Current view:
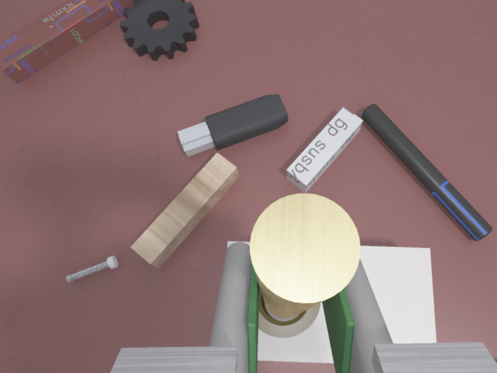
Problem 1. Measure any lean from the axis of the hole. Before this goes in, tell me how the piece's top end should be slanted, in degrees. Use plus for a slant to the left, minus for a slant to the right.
+2.3°

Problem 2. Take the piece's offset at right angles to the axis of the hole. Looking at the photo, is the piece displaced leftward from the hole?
No

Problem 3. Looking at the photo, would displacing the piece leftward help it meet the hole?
Yes

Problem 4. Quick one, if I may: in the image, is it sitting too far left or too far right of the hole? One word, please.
right
